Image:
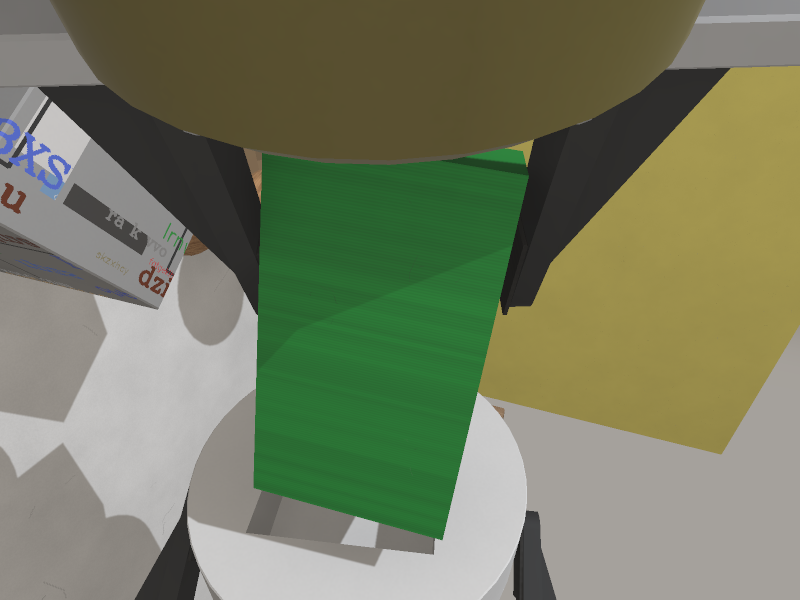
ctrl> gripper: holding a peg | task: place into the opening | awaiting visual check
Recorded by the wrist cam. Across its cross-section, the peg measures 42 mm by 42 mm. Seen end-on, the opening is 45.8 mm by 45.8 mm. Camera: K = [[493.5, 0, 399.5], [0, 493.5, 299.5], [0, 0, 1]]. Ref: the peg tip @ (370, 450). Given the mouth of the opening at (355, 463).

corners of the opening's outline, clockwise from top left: (298, 395), (441, 408), (434, 554), (245, 532)
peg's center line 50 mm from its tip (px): (397, 262)
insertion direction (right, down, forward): [-0.01, 0.82, 0.58]
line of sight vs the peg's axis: 50 degrees
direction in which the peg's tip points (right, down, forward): [-0.14, 0.91, 0.39]
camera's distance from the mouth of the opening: 14.4 cm
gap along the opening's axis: 0.0137 m
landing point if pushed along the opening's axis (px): (372, 483)

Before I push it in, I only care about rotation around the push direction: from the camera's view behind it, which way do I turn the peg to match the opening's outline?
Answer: Counterclockwise

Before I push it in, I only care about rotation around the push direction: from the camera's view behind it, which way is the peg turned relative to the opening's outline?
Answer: Clockwise

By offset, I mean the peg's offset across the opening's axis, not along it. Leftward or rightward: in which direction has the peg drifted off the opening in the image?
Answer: Rightward

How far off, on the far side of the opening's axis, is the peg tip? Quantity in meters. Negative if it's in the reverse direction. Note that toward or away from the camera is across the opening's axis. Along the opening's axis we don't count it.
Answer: -0.0067

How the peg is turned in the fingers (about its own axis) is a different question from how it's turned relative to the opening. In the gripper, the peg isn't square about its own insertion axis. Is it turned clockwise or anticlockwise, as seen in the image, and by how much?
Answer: clockwise, 13°

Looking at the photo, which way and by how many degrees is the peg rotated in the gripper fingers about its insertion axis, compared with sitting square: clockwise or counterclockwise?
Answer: clockwise, 13°

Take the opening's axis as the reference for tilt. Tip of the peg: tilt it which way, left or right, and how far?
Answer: 8° to the right

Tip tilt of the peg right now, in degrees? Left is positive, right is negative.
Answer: +8°

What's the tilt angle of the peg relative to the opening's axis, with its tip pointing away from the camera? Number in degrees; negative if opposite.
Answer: -11

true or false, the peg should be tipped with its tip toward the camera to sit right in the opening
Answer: false
